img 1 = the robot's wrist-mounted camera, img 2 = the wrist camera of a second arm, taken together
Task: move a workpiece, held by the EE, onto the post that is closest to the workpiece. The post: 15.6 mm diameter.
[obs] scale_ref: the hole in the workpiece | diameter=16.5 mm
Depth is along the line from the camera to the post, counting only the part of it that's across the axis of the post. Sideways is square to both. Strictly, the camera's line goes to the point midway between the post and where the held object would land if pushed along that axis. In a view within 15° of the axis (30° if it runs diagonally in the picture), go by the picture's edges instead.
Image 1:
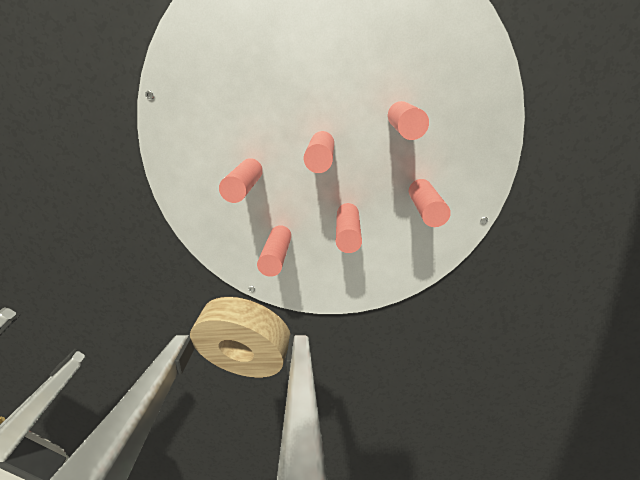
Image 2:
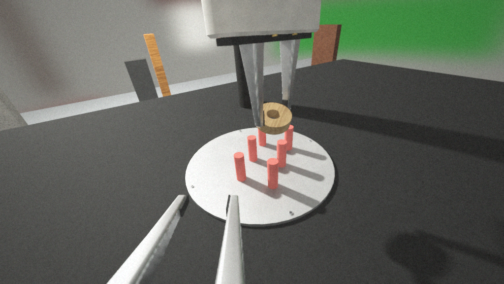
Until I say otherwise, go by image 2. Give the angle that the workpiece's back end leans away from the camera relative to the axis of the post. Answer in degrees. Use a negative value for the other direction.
-17

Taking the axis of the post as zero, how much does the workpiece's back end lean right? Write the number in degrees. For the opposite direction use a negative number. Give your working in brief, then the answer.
Leading end at [272, 122]
10 mm back along its center line: [273, 115]
If it were straight, that would be at [272, 114]
The difference has a component of 1.0 px right
At about 0.85 px/mm, that's 1.0 / 0.85 = 1.2 mm
Its back end leans asin(1.2 / 10) = 7° that way, so its leading end points left
Final answer: 7

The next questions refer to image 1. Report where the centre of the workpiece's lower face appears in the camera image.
[246, 327]

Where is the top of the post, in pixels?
[269, 265]

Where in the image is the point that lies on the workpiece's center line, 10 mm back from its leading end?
[238, 345]

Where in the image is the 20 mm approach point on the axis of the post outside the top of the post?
[262, 283]

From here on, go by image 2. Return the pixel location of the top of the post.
[272, 161]

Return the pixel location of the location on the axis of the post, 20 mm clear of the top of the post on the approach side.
[272, 149]

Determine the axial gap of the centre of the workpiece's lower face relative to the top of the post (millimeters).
59.4 mm

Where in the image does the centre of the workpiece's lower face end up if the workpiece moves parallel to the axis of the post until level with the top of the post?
[272, 160]

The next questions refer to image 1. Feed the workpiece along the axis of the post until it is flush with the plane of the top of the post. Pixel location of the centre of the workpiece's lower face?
[270, 265]
